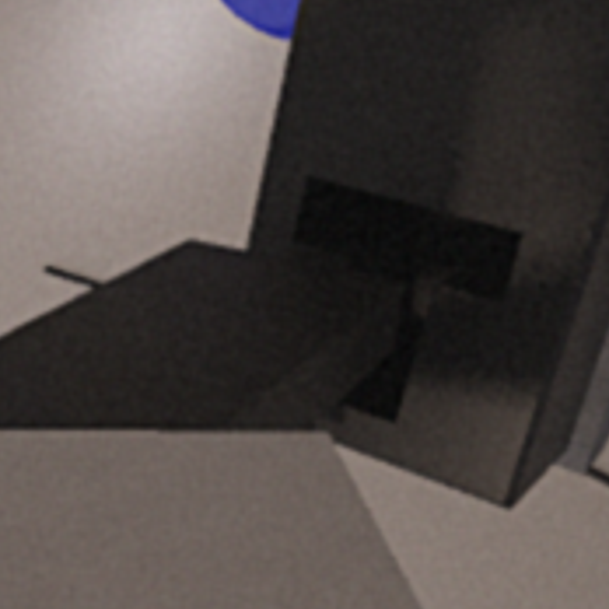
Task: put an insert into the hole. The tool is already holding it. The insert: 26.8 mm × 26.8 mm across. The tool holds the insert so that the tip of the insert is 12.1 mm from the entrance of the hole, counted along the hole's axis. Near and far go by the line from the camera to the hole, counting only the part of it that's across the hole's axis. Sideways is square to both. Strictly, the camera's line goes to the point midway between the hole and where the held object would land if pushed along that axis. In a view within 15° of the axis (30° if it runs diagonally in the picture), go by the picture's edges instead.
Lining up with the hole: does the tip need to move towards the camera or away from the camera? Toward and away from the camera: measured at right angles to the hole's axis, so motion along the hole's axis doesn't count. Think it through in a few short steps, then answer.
Tip at (280, 365), hole at (382, 309)
Gap along the axis ≈ 12.1 mm
Pushed straight in, it lands at (320, 344)
Its miss has a component of 70.6 px away from the camera
Scale that way ≈ 7.43 px/mm
Offset = 70.6 / 7.43 = 9.5 mm
Answer: towards
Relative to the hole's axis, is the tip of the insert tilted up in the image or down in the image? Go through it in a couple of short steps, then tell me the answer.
Tip at (280, 365)
20 mm back along its center line: (205, 422)
If it were straight, that would be at (200, 404)
The difference has a component of 18.3 px down in the image
At about 9.21 px/mm, that's 18.3 / 9.21 = 2.0 mm
Its rear end leans asin(2.0 / 20) = 6° that way, so its tip points up in the image
Answer: up
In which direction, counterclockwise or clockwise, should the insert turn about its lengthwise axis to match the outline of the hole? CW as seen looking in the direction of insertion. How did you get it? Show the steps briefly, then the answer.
Across its tip, its midline runs from (181, 340) to (387, 391)
Matched to the hole, that would run from (182, 332) to (385, 400)
So it's rolled about 5° counterclockwise
Answer: clockwise
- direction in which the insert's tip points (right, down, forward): [0.55, -0.35, 0.76]
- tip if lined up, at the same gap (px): (343, 328)
